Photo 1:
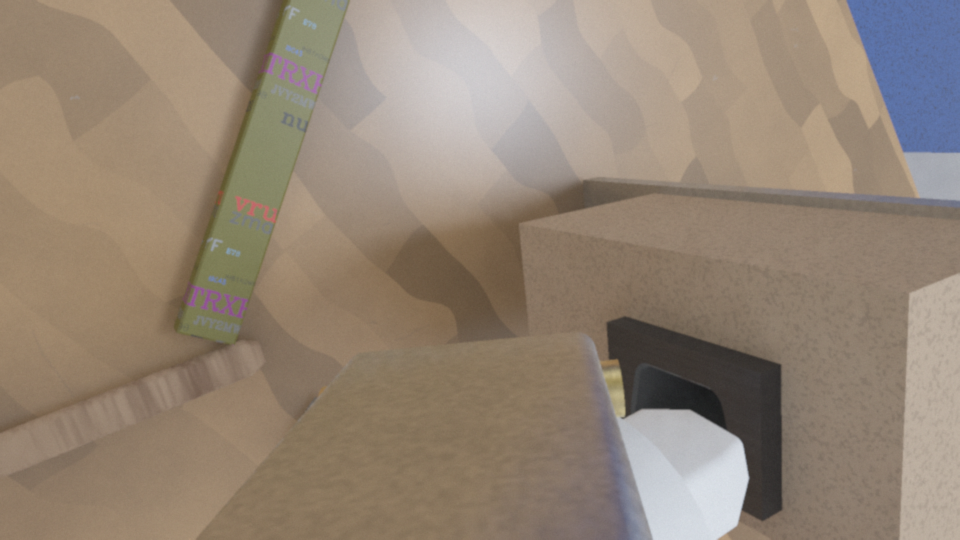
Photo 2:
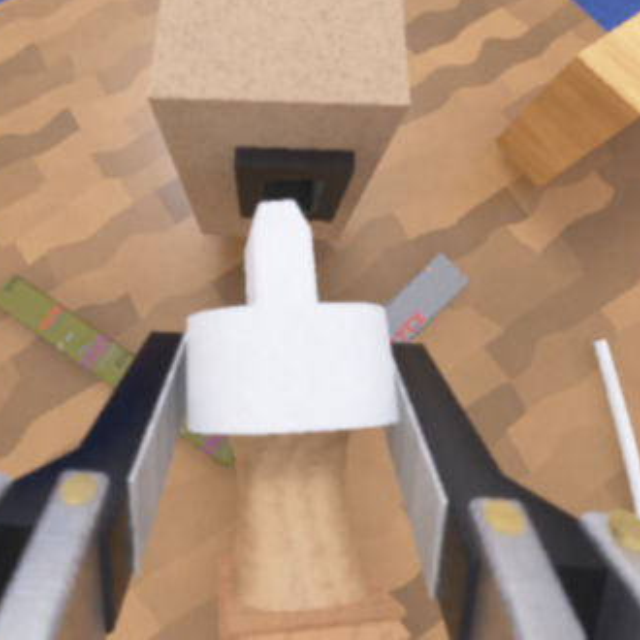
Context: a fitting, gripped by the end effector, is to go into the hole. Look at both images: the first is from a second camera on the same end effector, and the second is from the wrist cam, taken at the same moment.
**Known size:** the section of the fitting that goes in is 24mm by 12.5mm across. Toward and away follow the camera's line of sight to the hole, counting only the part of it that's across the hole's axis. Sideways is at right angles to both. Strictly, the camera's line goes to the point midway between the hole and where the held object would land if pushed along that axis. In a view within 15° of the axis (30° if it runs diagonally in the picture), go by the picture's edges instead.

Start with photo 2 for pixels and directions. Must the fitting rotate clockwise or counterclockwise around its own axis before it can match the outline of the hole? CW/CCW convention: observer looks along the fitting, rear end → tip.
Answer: counterclockwise
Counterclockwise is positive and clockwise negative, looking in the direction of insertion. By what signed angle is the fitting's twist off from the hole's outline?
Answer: -8°
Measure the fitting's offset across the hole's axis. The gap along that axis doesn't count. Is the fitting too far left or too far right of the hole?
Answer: left
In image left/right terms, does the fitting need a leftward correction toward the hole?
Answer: No
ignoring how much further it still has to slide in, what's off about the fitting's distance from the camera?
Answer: it's too close
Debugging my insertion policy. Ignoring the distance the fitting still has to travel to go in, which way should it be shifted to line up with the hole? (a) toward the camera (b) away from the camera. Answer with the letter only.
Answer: b
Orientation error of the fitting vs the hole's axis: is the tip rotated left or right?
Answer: left
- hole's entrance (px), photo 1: (676,412)
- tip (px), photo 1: (712,442)
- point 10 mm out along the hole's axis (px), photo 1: (640,427)
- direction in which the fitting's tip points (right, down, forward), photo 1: [0.84, -0.30, 0.45]
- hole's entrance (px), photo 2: (289,197)
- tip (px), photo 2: (272,211)
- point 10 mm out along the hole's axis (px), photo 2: (288,231)
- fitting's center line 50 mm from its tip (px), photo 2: (287,440)
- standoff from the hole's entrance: 10.9 mm
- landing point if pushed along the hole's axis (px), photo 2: (274,170)
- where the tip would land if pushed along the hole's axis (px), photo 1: (754,422)
